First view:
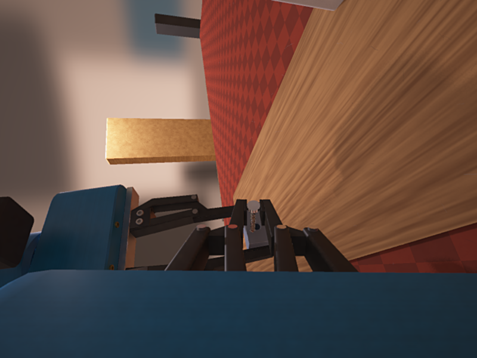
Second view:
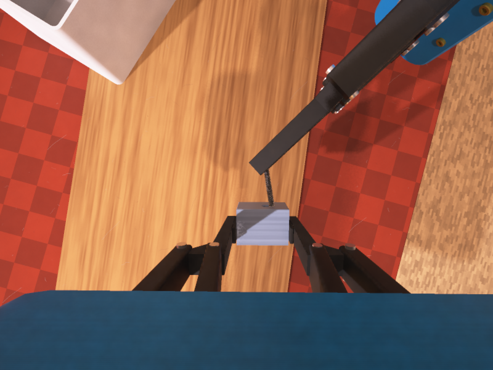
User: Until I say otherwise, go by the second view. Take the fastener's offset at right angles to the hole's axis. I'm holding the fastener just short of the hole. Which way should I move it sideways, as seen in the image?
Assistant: Left.
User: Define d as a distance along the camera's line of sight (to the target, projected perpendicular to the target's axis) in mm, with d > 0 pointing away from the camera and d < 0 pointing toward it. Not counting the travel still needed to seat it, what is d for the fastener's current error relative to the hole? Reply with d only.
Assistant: -4.2
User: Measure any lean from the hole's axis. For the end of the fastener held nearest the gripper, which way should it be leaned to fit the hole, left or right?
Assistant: right
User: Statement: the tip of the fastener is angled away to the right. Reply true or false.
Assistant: true
